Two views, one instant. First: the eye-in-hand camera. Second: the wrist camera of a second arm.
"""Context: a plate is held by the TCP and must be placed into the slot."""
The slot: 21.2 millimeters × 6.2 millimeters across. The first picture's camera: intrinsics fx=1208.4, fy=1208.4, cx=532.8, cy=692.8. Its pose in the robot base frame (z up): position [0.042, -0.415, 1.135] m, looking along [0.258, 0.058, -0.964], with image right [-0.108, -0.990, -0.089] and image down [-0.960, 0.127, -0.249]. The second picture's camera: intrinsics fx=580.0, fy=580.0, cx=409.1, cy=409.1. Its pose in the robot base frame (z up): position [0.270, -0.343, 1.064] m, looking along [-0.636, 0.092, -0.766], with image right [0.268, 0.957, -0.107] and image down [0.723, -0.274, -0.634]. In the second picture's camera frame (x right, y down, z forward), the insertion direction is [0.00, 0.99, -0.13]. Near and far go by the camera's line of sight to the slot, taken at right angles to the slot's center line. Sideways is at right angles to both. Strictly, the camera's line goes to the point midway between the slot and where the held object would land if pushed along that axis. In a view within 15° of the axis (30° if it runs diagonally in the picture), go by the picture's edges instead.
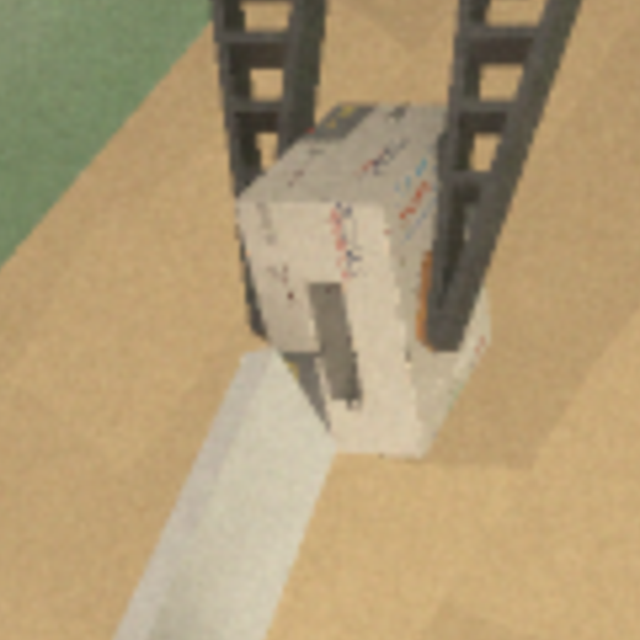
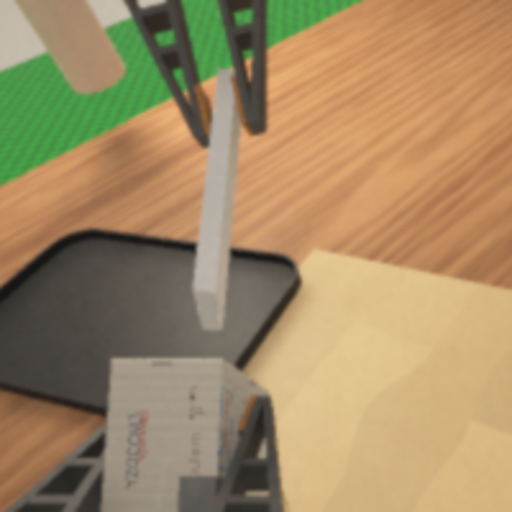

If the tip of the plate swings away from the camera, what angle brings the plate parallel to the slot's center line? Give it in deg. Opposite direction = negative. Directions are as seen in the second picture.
13
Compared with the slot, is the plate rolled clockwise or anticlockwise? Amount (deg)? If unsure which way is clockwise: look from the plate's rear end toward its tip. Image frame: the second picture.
12° anticlockwise
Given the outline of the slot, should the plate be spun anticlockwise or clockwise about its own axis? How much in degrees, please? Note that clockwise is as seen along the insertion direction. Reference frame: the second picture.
12° clockwise
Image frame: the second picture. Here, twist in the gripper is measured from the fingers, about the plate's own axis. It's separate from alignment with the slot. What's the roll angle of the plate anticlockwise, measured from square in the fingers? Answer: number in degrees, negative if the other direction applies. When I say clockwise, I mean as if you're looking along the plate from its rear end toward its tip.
19
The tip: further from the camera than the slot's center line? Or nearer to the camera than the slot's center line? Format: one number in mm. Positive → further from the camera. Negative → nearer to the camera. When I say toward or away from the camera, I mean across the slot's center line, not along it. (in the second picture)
0.0
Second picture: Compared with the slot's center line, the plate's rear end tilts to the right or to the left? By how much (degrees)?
3° right
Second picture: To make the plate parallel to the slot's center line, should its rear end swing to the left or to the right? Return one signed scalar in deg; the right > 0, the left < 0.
-3
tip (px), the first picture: [293, 400]
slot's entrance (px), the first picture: [333, 346]
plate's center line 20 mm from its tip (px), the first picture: [253, 494]
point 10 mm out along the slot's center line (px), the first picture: [311, 375]
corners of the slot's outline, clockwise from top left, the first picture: [303, 284], [339, 285], [362, 403], [328, 402]
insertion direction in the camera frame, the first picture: [0.24, -0.68, 0.70]
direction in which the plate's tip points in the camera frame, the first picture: [0.18, -0.83, 0.53]
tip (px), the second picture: [208, 312]
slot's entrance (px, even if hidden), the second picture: [205, 377]
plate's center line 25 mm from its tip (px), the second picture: [216, 234]
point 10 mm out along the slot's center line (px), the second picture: [207, 340]
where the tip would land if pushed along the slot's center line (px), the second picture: [205, 377]
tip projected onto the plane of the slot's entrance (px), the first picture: [333, 346]
